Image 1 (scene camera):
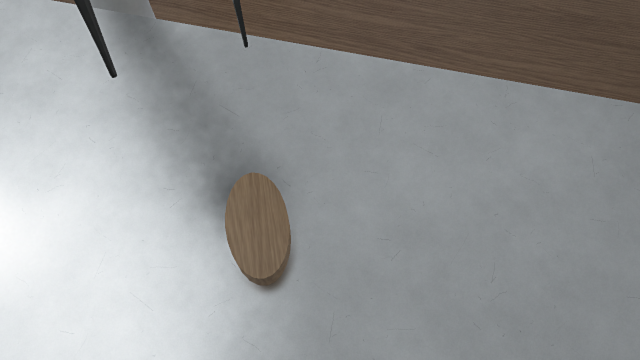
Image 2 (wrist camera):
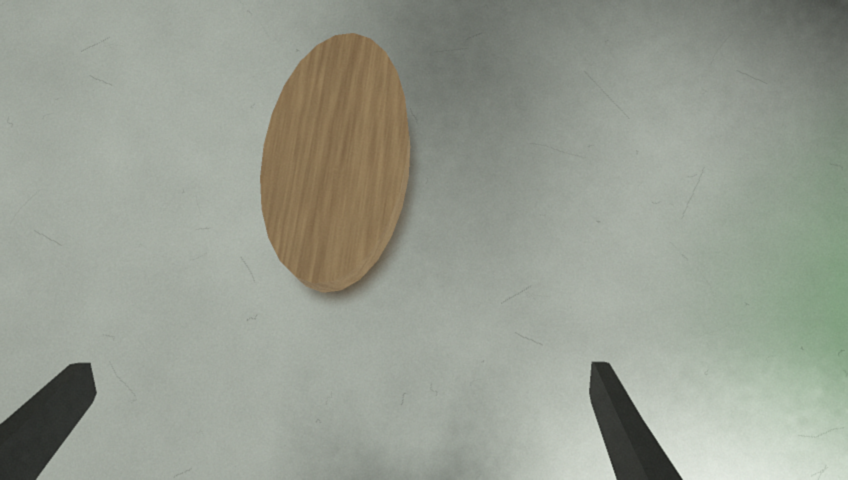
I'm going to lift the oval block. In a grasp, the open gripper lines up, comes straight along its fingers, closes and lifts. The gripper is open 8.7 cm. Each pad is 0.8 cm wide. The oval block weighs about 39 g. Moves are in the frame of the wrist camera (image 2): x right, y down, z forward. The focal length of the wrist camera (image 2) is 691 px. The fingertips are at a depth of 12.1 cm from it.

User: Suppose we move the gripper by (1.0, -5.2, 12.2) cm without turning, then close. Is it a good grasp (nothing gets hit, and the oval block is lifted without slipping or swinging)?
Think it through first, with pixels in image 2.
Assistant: Open fingertips: (288, 162) and (535, 160)
Their height above the table: 1.3 cm
Way in: a finger hits the oval block at (284, 176).
Answer: No.

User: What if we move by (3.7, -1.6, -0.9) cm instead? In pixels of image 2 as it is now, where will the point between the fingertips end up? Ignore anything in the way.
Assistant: (560, 290)

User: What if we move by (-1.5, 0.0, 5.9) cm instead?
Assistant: (308, 332)

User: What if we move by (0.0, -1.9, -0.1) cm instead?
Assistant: (339, 271)

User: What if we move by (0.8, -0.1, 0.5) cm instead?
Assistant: (388, 368)
